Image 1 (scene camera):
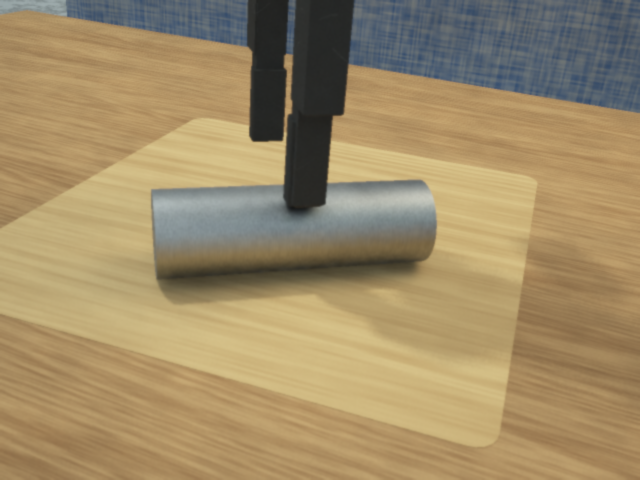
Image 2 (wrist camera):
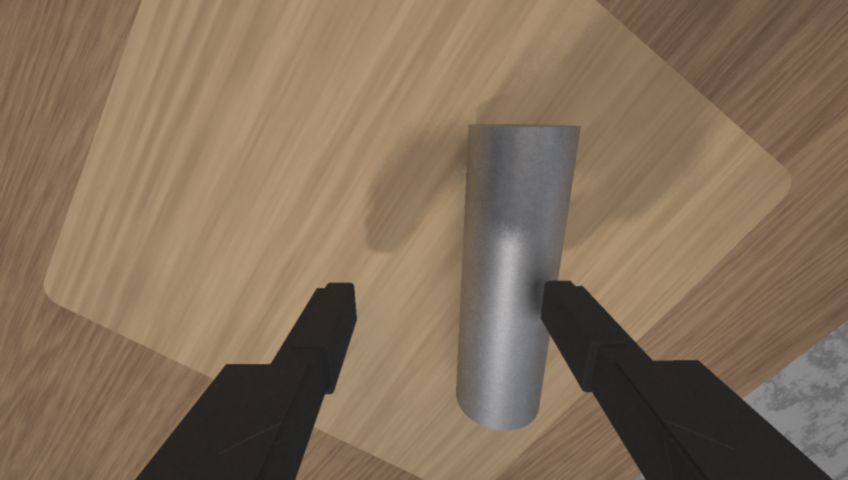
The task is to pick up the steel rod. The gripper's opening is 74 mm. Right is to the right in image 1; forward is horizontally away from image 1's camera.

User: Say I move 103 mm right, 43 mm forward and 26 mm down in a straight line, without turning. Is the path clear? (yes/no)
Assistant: no
